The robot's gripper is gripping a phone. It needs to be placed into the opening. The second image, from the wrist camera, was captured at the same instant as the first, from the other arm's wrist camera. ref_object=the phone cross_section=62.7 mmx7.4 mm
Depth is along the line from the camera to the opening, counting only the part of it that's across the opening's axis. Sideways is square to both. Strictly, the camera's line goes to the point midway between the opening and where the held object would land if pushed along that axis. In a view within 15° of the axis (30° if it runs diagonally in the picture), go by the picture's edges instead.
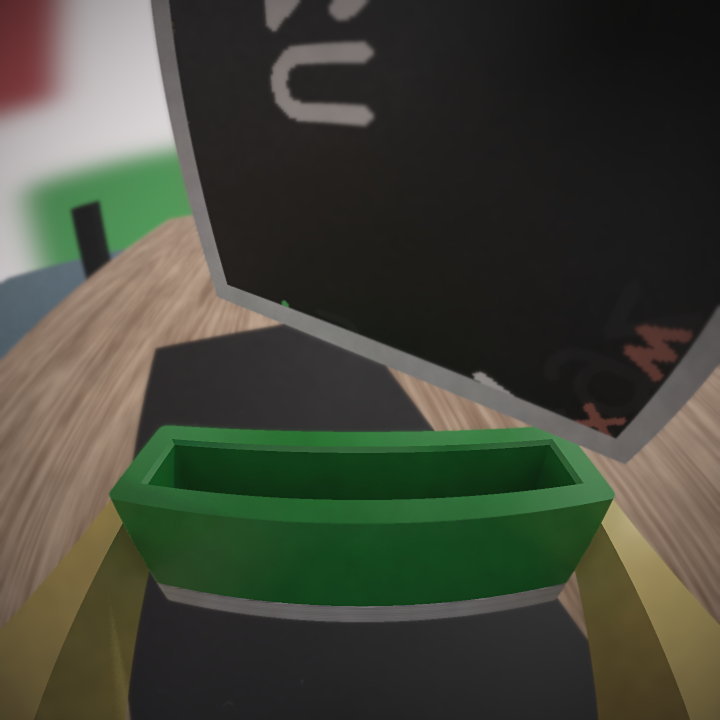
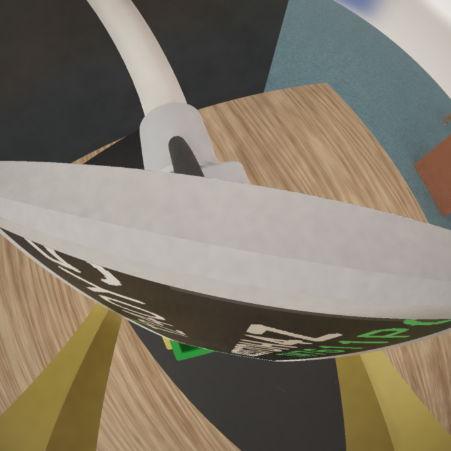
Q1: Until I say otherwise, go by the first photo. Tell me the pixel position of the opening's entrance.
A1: [362, 471]
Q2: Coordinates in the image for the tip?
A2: [406, 357]
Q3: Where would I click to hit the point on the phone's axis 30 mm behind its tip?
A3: [428, 119]
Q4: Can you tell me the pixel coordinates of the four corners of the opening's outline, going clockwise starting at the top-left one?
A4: [173, 441], [550, 441], [578, 480], [146, 480]
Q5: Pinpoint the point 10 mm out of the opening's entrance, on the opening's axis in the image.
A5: [362, 413]
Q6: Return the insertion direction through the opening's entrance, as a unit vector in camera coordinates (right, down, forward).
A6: [0.00, 0.93, 0.38]
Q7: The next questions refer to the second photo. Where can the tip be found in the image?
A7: [224, 346]
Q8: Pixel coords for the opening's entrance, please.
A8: [229, 331]
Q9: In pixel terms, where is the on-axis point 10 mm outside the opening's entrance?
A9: [231, 336]
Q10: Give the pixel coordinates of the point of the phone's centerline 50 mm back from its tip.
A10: [224, 339]
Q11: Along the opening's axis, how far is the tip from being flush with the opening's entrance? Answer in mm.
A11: 17 mm
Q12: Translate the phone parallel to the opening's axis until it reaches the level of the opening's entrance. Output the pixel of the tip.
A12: [221, 337]
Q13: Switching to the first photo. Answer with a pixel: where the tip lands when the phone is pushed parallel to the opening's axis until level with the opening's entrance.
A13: [400, 461]
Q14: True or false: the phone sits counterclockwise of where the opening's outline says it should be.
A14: False.
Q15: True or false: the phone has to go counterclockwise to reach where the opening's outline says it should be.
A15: True.
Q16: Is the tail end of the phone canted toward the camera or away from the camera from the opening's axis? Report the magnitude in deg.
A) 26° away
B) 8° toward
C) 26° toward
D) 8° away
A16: C
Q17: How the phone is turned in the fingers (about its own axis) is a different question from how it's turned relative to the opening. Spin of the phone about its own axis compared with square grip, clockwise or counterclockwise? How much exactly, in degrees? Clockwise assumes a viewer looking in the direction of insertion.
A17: clockwise, 10°
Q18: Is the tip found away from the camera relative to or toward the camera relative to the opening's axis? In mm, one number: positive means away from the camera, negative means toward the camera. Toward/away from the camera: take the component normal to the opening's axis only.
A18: 3
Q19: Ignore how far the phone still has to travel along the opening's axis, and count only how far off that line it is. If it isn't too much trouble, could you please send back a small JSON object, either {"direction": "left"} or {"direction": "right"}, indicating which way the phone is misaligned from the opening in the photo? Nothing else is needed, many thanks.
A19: {"direction": "right"}
